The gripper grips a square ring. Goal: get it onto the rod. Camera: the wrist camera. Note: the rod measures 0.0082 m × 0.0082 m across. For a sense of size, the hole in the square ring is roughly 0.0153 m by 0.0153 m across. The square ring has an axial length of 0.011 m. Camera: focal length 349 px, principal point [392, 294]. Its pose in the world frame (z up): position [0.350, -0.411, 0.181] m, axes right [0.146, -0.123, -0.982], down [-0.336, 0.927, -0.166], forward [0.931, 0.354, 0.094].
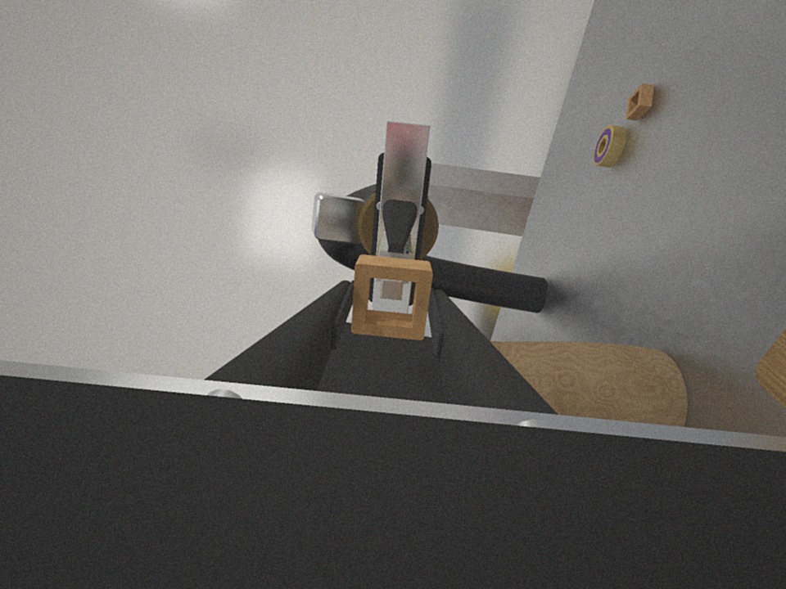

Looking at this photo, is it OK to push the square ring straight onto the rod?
Yes. It's lined up and straight, so push it straight on.

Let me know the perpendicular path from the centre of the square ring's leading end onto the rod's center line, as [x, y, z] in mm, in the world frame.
[0.0, 2.0, 0.2]

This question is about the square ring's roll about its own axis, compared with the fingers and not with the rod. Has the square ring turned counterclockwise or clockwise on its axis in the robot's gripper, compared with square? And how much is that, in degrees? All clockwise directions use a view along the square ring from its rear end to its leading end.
0°

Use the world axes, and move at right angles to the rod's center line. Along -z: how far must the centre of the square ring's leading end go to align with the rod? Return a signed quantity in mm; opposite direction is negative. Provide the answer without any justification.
-0.2

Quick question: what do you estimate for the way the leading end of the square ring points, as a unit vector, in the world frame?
[0.99, 0.00, 0.11]

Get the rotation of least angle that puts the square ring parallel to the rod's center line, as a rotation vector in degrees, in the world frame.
[0, 0, 0]
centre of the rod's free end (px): [391, 289]
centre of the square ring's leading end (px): [391, 291]
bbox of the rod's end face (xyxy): [381, 280, 401, 298]
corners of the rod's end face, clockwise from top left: [383, 280], [401, 282], [399, 298], [381, 297]
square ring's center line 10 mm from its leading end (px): [390, 302]
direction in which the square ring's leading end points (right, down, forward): [0.03, -0.36, 0.93]
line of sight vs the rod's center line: 20°
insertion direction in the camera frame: [0.03, -0.35, 0.94]
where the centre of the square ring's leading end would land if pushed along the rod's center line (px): [392, 284]
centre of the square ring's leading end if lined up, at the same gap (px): [390, 296]
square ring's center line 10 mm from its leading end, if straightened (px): [390, 302]
